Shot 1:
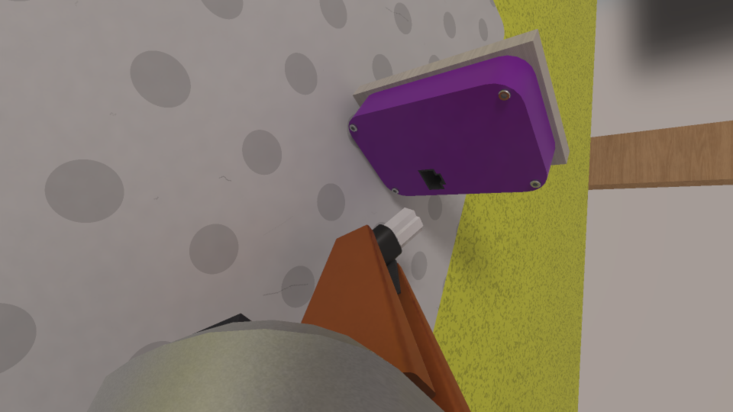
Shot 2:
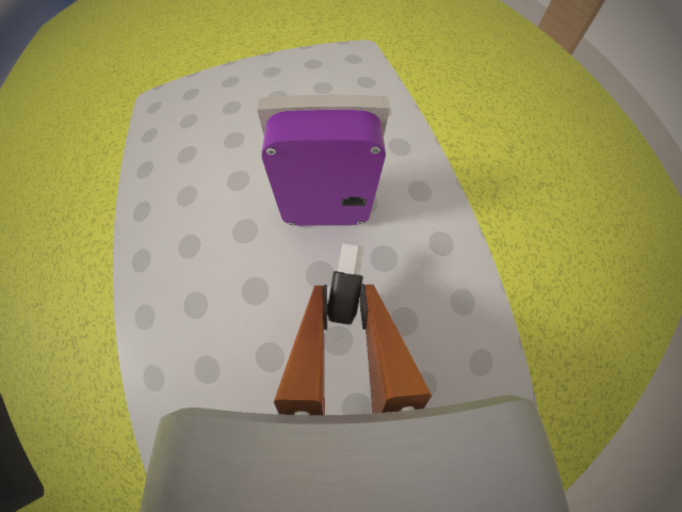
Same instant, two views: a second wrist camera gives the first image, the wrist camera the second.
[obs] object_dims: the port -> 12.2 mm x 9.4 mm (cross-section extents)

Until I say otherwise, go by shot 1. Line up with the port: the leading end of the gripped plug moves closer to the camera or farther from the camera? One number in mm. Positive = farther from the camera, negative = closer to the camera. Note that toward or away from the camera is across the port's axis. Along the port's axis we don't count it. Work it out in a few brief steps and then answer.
Shot 1: leading end at [413, 218], port at [431, 179]
Shot 2: leading end at [353, 245], port at [354, 202]
Let g be the gap along the axis, d the offset away from shot 1's camera, and s the offset to the right in shot 1
s ≈ 0.7 mm
In shot 1 it looks 19.5 mm out along the axis: 0.78 g + 0.62 d = 19.5
In shot 2 it looks -1.6 mm across the axis (right is positive): 0.68 d + 0.74 s = -1.6
Solving: g = 27.5 mm, d = -3.1 mm
Final answer: +3.1
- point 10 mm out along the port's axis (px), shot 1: [424, 193]
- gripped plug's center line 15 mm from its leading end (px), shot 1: [390, 238]
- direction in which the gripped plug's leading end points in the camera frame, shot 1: [0.73, -0.58, 0.36]
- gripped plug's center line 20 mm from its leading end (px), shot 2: [346, 282]
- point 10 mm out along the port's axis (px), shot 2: [354, 218]
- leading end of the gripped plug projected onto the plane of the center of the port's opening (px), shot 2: [351, 200]
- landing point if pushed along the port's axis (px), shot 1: [434, 176]
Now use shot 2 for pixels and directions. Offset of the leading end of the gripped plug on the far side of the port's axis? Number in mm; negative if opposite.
-2.8
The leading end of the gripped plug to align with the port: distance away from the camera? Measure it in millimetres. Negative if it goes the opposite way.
+2.8
